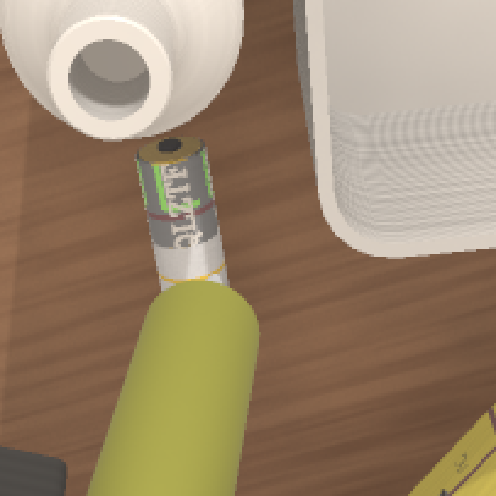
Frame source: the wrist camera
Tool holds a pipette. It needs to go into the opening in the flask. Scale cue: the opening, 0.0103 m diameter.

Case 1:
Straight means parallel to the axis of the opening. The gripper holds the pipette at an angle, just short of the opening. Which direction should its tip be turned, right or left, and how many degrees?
Left, 6 degrees
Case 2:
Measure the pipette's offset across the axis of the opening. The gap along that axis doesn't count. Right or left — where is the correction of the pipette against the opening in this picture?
Left
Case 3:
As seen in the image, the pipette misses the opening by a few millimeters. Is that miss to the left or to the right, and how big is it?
To the right, 16 mm
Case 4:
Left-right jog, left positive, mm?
16 mm
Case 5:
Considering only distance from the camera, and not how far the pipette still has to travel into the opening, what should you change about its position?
Move it closer to the camera
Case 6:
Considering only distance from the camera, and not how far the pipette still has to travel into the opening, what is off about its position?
It is too far from the camera
